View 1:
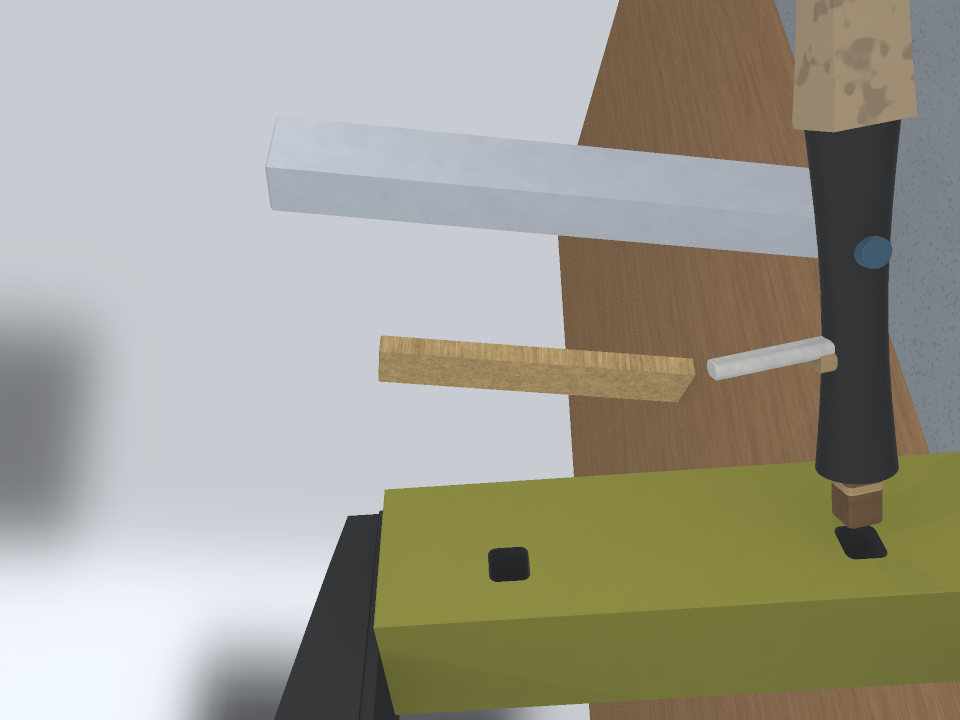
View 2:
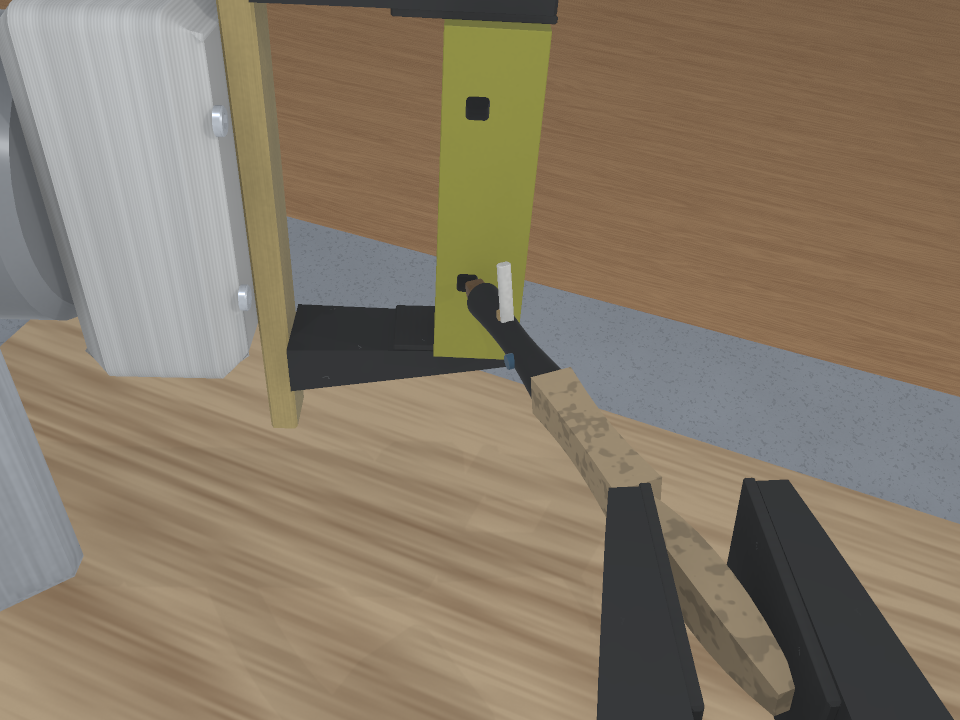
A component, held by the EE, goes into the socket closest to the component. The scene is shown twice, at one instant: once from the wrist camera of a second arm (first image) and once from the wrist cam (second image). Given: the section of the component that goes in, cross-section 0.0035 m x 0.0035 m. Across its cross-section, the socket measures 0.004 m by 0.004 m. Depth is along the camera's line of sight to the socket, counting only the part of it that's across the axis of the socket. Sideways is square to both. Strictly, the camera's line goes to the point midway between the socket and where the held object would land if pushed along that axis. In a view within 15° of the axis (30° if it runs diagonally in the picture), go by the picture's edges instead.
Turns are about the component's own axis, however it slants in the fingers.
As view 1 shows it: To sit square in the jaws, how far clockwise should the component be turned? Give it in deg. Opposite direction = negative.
+1
